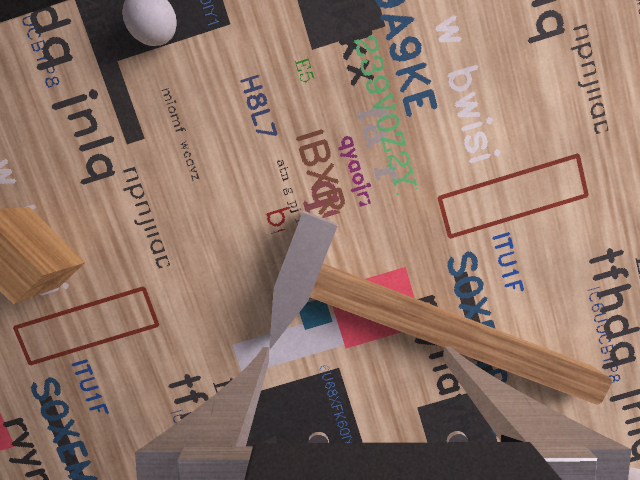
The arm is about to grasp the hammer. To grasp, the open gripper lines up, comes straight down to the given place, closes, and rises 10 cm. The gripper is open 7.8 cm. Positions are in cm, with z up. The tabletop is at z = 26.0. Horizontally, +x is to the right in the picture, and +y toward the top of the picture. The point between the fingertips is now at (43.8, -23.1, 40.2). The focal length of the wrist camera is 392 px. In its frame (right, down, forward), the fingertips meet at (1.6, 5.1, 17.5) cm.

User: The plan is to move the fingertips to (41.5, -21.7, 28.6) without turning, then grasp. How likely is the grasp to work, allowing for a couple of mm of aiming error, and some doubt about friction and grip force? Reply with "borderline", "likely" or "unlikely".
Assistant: borderline

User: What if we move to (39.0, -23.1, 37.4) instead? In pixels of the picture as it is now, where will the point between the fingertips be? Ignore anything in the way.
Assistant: (259, 331)

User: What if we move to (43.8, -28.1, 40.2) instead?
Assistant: (355, 456)

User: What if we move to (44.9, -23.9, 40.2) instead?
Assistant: (381, 370)

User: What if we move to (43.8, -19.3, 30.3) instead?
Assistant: (342, 240)
